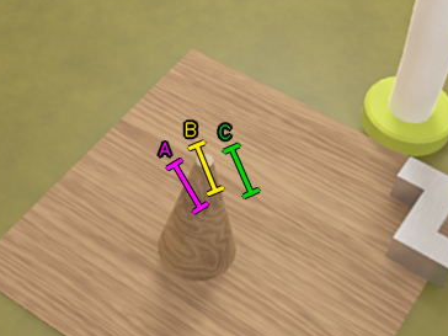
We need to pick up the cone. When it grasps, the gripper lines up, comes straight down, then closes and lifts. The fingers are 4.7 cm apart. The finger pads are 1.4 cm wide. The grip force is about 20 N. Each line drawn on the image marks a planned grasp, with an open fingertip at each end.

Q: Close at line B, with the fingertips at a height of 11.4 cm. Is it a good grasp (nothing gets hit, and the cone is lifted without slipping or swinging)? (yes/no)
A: yes
